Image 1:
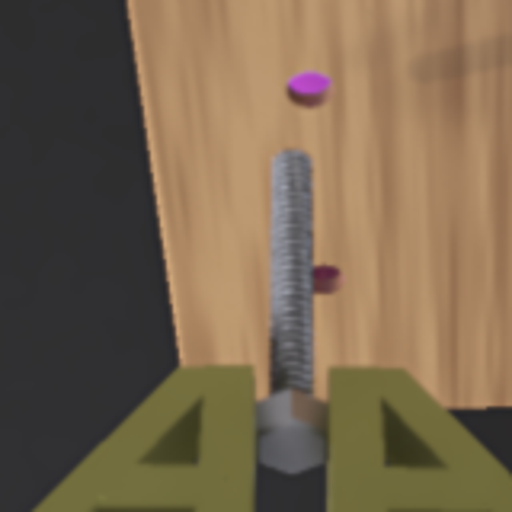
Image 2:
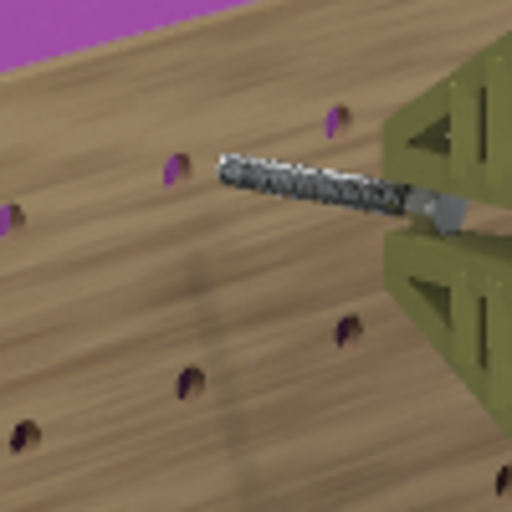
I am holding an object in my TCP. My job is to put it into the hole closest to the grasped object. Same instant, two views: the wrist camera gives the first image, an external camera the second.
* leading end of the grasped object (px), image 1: (292, 162)
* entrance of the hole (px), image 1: (309, 90)
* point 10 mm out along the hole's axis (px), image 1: (312, 181)
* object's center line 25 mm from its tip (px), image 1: (291, 425)
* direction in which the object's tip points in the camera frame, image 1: [0.05, -0.67, 0.74]
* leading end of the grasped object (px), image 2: (227, 169)
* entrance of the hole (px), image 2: (177, 172)
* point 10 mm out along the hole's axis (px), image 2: (256, 188)
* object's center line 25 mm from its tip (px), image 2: (433, 205)
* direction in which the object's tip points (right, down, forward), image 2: [-0.69, -0.25, 0.68]
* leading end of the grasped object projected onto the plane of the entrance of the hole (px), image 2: (171, 158)
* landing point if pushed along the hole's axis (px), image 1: (291, 98)
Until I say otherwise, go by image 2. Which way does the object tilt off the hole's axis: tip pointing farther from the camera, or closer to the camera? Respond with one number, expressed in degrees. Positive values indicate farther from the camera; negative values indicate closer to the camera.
0
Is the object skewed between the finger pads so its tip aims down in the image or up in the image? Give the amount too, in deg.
0°
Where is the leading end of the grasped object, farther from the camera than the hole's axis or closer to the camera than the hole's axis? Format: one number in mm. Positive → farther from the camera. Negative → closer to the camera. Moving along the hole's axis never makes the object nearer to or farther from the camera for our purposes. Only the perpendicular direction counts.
-1.1
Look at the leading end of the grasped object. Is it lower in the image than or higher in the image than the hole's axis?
higher
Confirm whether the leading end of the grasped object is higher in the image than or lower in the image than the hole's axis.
higher
